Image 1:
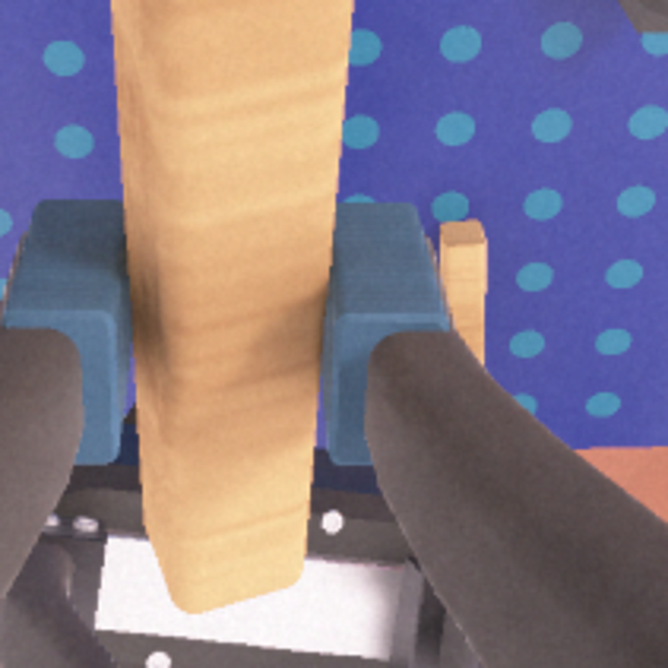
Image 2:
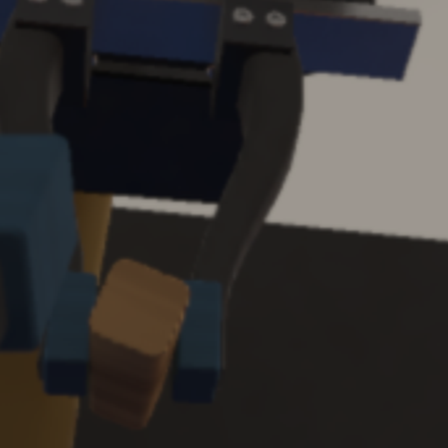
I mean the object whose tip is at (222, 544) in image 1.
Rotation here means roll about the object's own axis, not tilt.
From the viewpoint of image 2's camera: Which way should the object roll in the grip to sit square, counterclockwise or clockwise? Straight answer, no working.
Counterclockwise
